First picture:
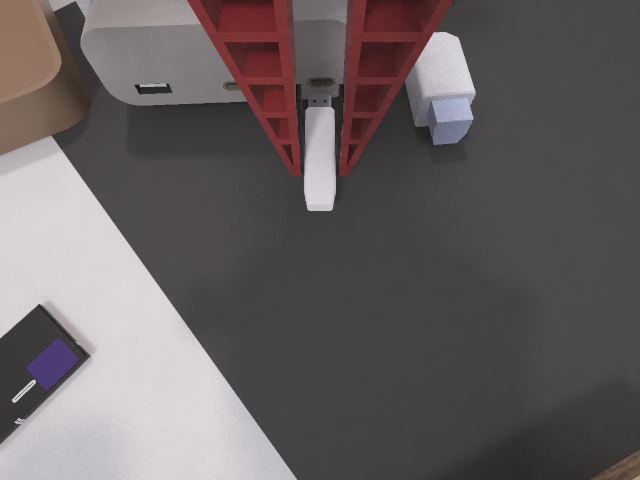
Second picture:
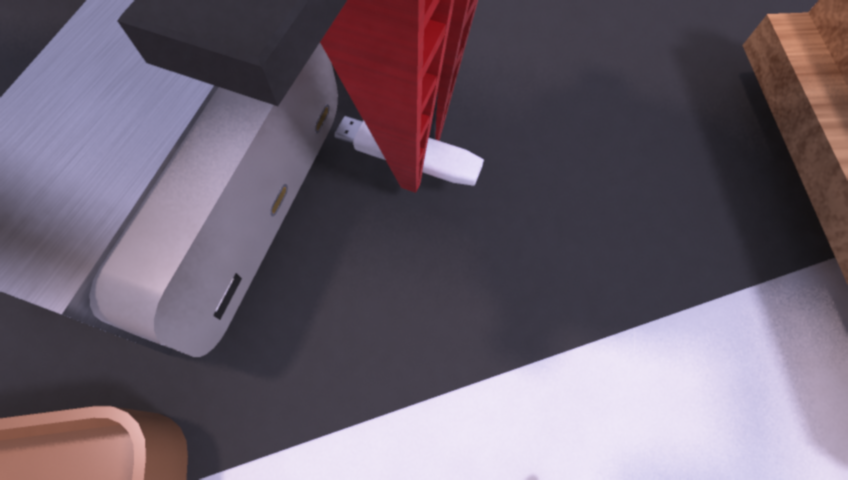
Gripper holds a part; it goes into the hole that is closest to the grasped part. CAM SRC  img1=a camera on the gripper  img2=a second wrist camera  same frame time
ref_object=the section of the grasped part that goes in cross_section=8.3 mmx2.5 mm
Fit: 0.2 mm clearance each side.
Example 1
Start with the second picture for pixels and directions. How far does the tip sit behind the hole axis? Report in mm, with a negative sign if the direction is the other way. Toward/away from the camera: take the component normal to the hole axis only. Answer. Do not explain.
0.2
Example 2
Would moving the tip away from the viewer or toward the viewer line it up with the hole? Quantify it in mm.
0.2 mm toward
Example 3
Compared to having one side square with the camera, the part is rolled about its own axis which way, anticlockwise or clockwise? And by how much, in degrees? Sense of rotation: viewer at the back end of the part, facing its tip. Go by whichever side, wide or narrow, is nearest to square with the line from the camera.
33 degrees clockwise
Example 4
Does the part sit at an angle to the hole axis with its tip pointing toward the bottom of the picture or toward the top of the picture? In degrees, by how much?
2 degrees up
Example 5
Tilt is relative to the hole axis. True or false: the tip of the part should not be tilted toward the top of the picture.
True
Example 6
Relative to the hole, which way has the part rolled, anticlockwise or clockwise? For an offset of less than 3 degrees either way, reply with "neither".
neither
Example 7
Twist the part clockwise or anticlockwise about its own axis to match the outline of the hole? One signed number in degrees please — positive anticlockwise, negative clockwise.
1
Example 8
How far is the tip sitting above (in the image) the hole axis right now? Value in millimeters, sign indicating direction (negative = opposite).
-0.8
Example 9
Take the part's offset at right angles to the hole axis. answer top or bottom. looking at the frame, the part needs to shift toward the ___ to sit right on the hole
top
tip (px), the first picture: [319, 96]
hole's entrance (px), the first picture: [320, 82]
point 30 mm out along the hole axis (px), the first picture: [324, 150]
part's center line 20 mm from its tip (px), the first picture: [319, 141]
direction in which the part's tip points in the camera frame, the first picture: [0.00, -0.91, 0.41]
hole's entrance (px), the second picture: [322, 118]
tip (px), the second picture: [339, 126]
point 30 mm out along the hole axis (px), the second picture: [412, 145]
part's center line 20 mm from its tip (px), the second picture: [399, 146]
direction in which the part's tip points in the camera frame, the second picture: [-0.93, -0.34, 0.15]
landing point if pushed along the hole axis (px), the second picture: [321, 121]
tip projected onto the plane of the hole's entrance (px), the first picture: [319, 83]
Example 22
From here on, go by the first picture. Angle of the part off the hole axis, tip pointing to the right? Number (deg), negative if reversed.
2
